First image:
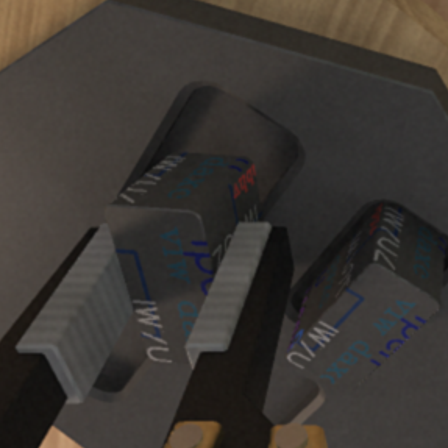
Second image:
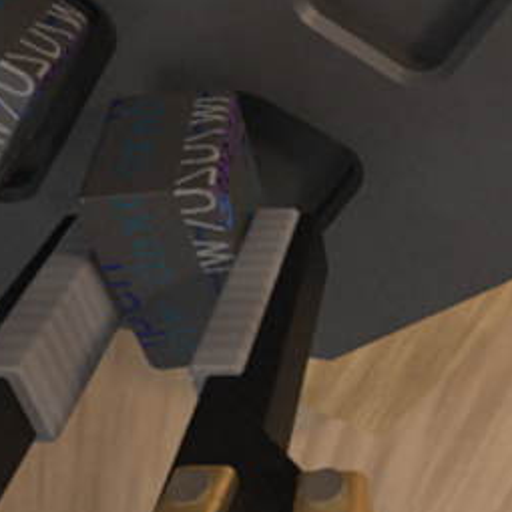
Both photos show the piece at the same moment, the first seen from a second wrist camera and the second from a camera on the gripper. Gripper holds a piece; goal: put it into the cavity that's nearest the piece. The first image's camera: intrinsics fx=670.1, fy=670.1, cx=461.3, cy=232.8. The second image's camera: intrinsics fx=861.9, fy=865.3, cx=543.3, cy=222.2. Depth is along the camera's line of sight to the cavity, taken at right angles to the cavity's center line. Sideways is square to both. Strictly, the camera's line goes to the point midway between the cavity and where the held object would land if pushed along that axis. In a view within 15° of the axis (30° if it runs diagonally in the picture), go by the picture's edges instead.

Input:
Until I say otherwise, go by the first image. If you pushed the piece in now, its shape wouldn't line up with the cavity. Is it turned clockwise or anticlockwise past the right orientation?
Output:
It's turned anticlockwise past it.
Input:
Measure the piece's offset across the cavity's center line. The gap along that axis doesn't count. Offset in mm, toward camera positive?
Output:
-6 mm
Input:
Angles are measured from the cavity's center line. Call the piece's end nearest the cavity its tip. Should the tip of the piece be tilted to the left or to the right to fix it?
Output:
The tip should be tilted to the left.
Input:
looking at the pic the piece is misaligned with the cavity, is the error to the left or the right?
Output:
to the right
